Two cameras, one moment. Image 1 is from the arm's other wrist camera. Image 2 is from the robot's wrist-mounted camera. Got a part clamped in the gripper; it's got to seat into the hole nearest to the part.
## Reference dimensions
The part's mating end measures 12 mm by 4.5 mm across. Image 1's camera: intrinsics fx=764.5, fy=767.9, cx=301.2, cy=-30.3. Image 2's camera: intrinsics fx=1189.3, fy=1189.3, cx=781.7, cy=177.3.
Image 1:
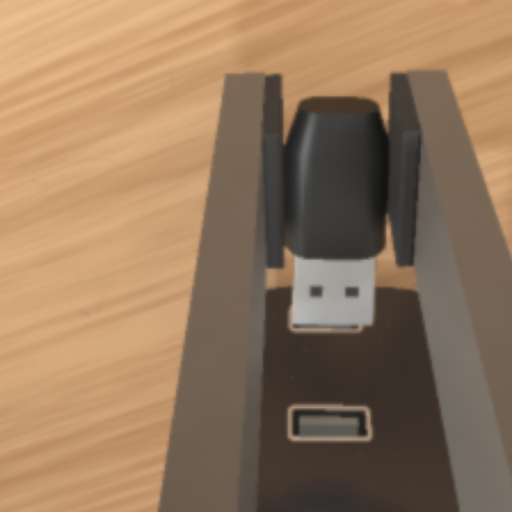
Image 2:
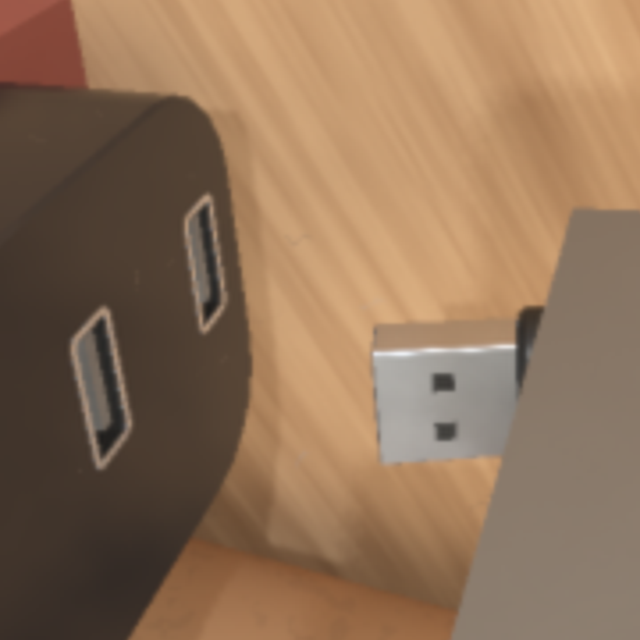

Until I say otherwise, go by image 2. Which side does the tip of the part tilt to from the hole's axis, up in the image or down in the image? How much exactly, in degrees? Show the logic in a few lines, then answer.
Tip at [376, 394]
10 mm back along its center line: [495, 388]
If it were straight, that would be at [493, 402]
The difference has a component of 14.7 px up in the image
At about 11.65 px/mm, that's 14.7 / 11.65 = 1.3 mm
Its back end leans asin(1.3 / 10) = 7° that way, so its tip points down in the image
So: down, 7°
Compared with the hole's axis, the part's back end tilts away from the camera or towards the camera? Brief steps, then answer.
If it were straight, the part would be seen about 75° from end-on
It's seen about 84° from end-on
Its back end leans 84 - 75 = 9° away from the camera, so its tip points towards the camera
So: away
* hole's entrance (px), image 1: [329, 423]
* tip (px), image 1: [332, 315]
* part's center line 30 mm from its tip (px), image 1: [338, 131]
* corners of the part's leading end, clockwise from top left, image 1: [292, 306], [370, 306], [373, 326], [292, 325]
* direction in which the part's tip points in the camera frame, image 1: [-0.02, 0.98, 0.22]
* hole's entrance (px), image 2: [102, 388]
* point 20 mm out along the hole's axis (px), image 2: [341, 403]
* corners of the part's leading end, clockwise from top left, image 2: [374, 322], [383, 432], [379, 466], [370, 353]
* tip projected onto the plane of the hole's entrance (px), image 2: [108, 377]
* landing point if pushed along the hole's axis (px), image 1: [327, 416]
